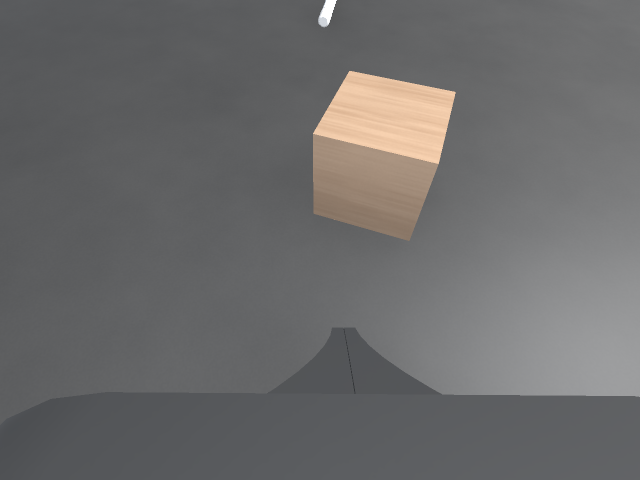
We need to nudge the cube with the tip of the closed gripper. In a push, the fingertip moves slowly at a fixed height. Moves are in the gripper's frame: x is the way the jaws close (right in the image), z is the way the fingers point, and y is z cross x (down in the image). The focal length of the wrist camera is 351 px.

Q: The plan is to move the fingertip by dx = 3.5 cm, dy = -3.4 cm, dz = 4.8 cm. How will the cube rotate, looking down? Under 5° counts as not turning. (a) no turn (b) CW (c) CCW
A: c
